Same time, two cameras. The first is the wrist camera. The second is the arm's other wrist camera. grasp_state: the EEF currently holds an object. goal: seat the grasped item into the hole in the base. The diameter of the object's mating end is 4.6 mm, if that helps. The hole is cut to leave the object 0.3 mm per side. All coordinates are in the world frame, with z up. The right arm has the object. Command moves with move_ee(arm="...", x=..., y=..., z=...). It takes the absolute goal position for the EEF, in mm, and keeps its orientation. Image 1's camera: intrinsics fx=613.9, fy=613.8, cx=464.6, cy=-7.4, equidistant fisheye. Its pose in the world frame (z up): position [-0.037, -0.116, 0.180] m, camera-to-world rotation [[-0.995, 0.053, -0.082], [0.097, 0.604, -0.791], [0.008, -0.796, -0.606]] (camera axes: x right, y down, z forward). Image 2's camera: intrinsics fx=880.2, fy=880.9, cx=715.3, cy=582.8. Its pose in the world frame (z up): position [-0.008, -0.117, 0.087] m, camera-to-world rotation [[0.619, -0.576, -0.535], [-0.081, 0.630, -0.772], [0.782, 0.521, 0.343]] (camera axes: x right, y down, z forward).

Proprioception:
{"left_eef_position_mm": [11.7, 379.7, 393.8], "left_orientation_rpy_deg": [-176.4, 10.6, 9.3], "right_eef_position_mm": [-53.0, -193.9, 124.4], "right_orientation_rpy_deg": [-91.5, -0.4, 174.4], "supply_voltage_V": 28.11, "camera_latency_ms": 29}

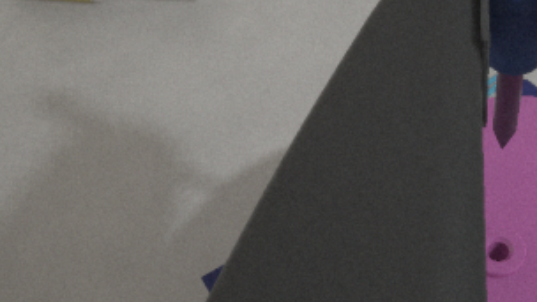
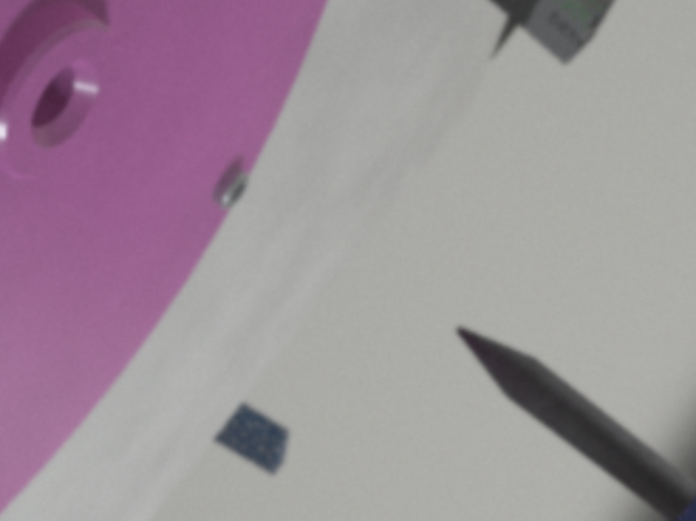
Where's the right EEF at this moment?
[-53.0, -193.9, 124.4]
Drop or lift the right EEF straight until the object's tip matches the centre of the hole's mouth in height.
move_ee(arm="right", x=-53.0, y=-193.9, z=93.8)
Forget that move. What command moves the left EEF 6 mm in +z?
move_ee(arm="left", x=11.7, y=379.7, z=399.8)
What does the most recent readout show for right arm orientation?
[-91.5, -0.4, 174.4]
